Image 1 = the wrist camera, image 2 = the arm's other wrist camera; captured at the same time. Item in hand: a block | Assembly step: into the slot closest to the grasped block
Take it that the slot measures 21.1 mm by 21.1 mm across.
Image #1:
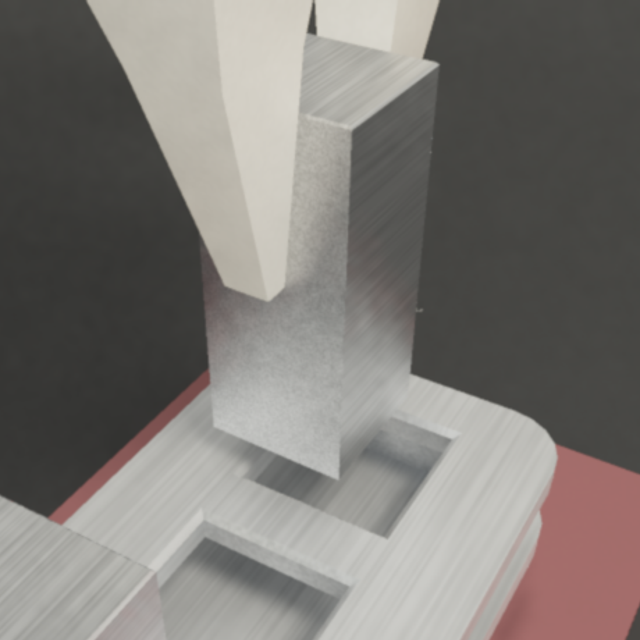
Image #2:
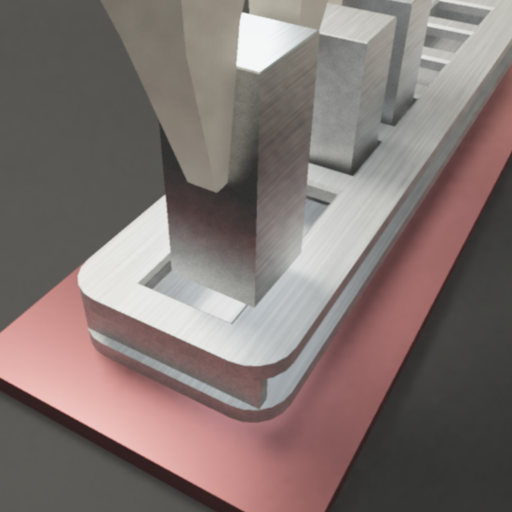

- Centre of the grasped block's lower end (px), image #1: (312, 412)
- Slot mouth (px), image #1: (350, 452)
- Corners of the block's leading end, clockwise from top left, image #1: (213, 428), (290, 353), (407, 398), (338, 481)
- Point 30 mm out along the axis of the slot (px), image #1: (359, 263)
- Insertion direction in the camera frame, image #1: [-0.01, 0.76, 0.65]
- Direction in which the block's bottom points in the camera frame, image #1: [-0.01, 0.76, 0.65]
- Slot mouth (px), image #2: (213, 270)
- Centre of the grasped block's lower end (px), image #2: (237, 263)
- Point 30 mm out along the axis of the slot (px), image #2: (209, 145)
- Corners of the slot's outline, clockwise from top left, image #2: (143, 282), (199, 228), (281, 259), (230, 319)
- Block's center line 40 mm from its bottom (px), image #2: (238, 77)
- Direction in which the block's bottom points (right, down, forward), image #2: [-0.01, 0.76, 0.65]
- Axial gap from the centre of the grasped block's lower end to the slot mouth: 5 mm
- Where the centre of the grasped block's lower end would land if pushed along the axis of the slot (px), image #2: (237, 280)
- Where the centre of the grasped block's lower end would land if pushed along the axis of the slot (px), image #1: (312, 437)

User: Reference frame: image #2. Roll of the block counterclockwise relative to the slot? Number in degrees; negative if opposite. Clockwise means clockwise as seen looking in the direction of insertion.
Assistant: -1

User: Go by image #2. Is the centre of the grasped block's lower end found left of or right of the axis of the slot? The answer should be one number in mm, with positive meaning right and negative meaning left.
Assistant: 5

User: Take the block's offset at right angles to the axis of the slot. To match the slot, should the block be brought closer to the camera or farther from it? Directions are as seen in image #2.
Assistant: Farther

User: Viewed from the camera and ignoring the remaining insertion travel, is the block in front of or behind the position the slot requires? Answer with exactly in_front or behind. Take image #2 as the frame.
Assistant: in_front
